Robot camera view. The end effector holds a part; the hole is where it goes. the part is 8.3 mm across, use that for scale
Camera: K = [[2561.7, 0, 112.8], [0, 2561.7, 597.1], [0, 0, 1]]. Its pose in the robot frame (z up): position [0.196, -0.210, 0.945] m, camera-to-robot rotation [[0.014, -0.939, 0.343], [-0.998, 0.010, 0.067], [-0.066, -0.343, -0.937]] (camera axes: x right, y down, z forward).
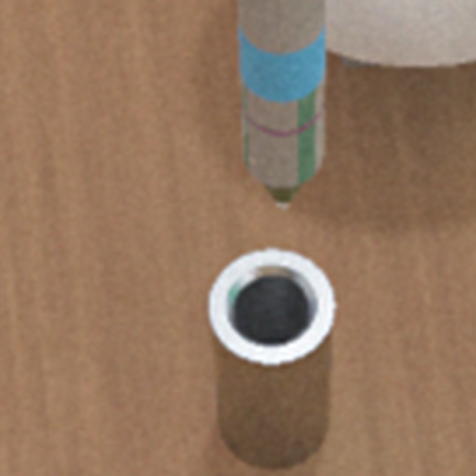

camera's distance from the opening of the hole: 30.3 cm
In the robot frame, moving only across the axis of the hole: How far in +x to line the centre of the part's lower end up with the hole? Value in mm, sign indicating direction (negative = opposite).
1.3
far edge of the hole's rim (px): (271, 271)
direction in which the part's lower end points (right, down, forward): [0.07, 0.34, 0.94]
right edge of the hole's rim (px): (310, 305)
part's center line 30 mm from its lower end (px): (282, 55)
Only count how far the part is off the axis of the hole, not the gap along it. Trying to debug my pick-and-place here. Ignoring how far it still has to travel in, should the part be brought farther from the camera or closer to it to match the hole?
Farther
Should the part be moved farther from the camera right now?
Yes
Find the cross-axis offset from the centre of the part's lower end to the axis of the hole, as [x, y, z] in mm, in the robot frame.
[1.3, 1.5, 0.0]
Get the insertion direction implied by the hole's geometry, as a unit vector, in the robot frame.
[0.00, 0.00, -1.00]
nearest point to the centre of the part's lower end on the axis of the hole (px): (269, 196)
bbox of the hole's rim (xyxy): [232, 271, 310, 340]
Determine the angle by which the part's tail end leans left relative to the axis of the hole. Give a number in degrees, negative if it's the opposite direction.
0
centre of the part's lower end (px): (283, 206)
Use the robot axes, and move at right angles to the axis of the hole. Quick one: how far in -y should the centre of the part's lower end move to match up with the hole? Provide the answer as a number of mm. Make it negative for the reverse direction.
-1.5
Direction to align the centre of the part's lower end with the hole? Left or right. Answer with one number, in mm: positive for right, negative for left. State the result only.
-1.5
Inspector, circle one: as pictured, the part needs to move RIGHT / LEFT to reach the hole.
Left
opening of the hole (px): (271, 305)
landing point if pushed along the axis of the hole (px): (284, 315)
